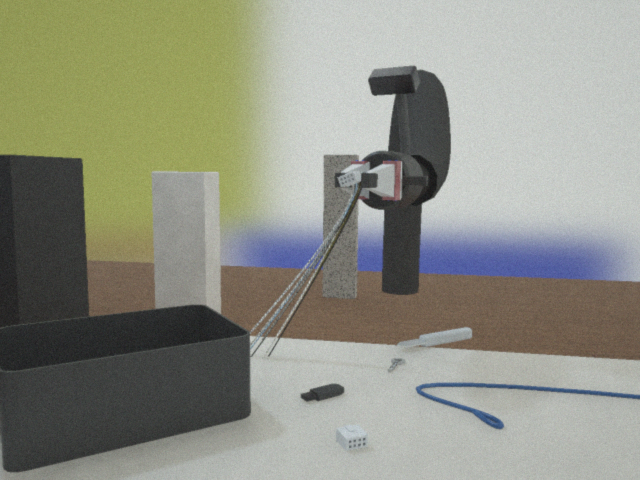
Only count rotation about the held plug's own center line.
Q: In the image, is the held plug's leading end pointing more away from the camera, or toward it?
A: toward
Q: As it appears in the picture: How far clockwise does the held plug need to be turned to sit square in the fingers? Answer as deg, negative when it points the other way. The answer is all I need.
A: 21
